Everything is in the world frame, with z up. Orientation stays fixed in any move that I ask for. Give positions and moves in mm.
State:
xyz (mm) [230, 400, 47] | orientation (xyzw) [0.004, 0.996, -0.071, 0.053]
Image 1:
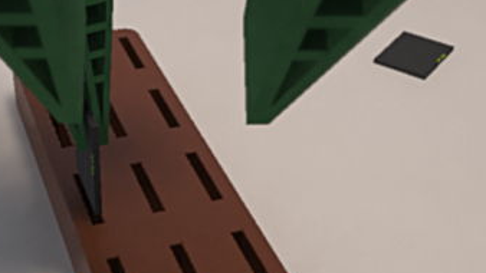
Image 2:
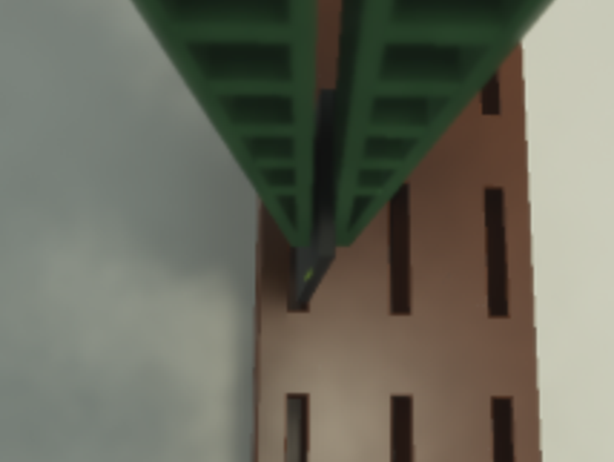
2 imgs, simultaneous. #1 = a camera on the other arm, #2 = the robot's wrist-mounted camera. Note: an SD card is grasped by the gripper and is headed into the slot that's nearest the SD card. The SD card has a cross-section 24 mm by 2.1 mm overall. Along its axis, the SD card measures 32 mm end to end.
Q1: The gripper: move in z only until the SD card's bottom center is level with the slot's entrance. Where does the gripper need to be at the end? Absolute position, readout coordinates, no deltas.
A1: [230, 400, 44]

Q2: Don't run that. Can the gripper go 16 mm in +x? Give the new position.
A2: [246, 400, 47]
